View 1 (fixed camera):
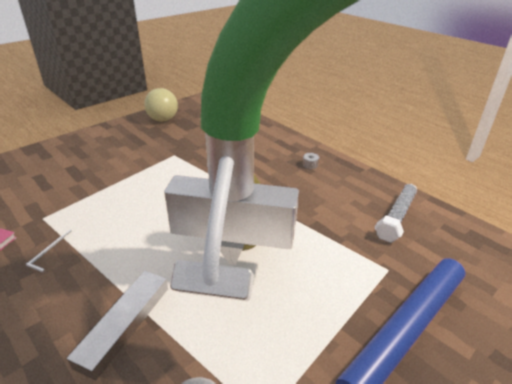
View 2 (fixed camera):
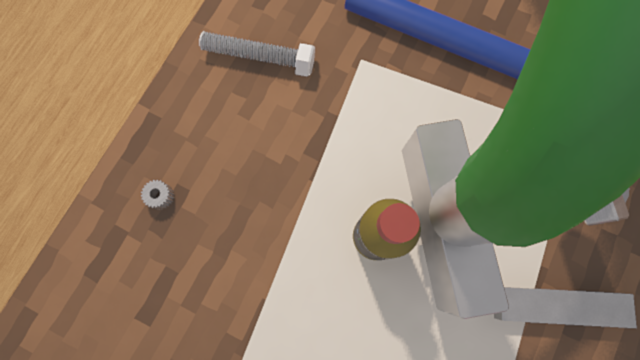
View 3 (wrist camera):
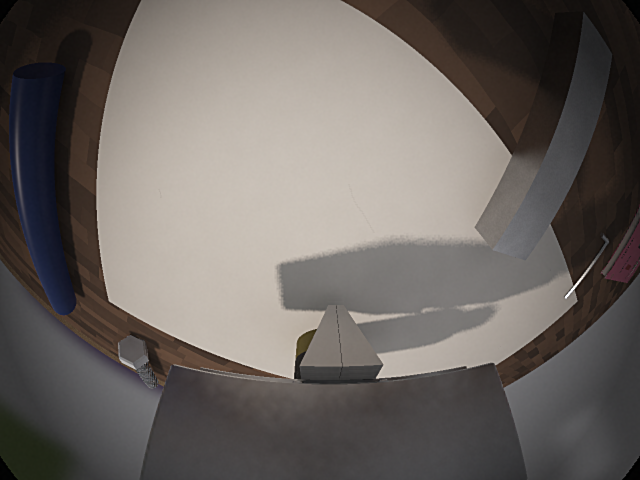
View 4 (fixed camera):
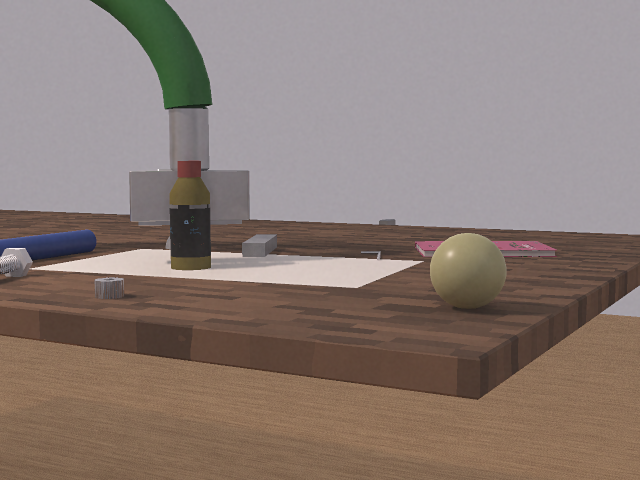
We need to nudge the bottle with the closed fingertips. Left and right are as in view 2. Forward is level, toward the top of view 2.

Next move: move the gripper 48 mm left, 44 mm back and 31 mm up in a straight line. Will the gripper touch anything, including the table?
Yes.
